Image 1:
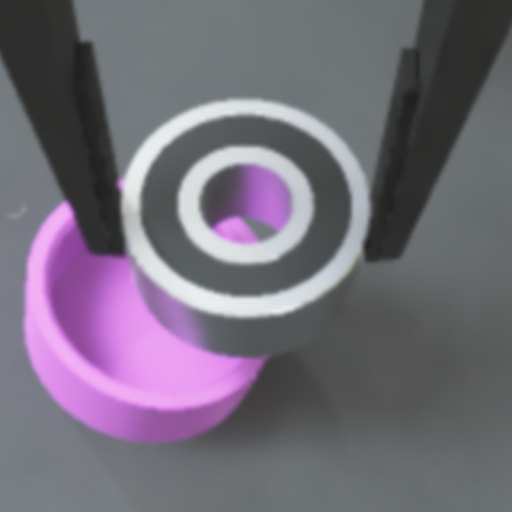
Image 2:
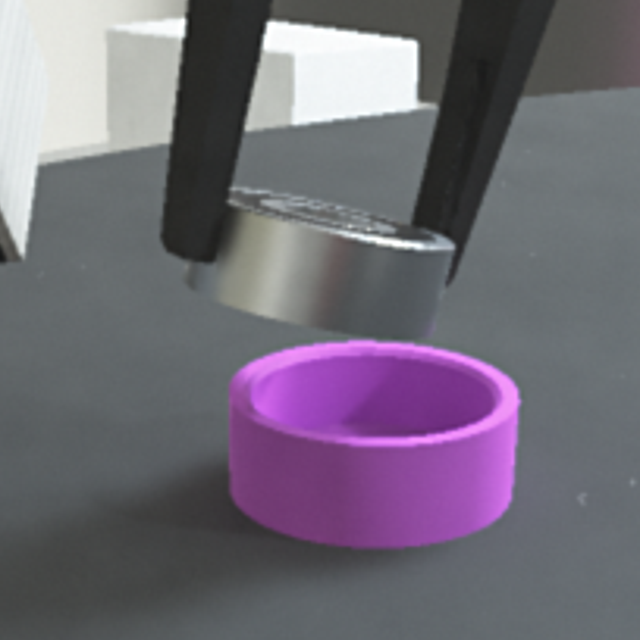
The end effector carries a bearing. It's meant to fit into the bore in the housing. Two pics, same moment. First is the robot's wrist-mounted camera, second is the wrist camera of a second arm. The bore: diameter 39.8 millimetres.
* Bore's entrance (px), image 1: (159, 290)
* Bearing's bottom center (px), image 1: (245, 255)
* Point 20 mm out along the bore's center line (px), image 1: (178, 226)
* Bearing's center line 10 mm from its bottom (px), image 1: (245, 219)
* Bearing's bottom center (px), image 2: (308, 303)
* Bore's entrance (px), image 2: (373, 389)
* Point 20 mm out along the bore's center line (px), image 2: (377, 271)
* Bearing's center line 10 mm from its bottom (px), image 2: (322, 241)
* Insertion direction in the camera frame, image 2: [-0.04, 0.88, 0.48]
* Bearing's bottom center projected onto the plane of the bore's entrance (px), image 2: (307, 402)
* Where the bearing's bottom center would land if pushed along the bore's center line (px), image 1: (223, 303)
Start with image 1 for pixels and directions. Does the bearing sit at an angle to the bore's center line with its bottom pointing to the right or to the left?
Right
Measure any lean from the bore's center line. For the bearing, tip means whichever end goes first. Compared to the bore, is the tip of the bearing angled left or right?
Right.
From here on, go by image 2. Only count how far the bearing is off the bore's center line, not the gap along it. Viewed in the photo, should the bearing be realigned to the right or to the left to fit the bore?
Right
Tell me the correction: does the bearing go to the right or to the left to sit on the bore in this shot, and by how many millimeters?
To the right, 10.5 millimeters
